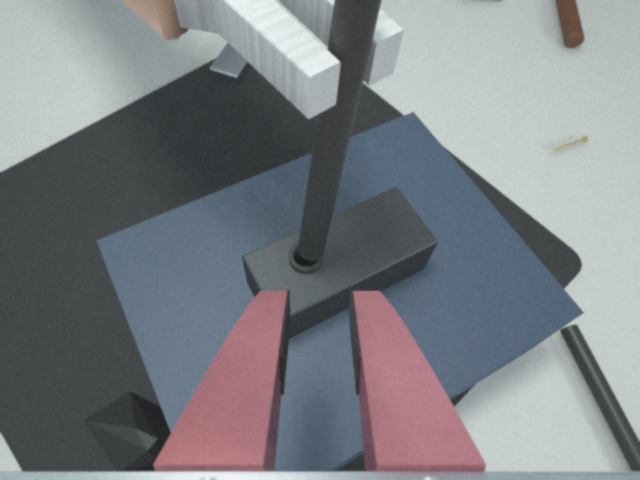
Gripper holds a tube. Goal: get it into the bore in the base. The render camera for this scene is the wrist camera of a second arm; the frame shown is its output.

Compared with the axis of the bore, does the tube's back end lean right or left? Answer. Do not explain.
Right
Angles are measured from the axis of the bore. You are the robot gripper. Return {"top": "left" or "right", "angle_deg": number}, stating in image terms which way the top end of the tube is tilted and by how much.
{"top": "right", "angle_deg": 4}
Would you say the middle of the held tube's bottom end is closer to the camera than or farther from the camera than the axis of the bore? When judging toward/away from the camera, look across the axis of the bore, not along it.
Closer
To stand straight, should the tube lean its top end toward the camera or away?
toward
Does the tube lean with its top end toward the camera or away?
away
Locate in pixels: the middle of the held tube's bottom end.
(310, 249)
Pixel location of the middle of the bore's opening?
(306, 254)
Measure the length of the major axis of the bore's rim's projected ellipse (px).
26 px
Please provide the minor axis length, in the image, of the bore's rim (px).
23 px
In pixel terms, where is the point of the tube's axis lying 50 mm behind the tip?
(327, 163)
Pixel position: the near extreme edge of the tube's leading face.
(310, 260)
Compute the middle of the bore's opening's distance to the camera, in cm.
20.4 cm
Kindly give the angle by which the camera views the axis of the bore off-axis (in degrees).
27°
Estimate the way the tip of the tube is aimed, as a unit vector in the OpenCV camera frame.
[-0.12, 0.56, 0.82]
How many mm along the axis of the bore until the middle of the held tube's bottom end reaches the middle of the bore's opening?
8.9 mm
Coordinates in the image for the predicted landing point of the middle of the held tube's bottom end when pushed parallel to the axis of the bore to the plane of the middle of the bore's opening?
(310, 259)
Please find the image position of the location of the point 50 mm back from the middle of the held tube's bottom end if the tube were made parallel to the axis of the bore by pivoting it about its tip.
(315, 174)
